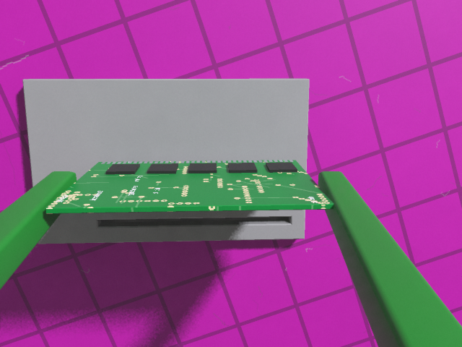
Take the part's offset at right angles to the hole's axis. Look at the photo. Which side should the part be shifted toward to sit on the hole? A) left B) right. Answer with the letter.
A
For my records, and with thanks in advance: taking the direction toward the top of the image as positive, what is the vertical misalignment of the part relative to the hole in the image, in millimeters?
+24.5 mm
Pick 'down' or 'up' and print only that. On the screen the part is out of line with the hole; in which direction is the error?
up
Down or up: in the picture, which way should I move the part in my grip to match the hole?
down
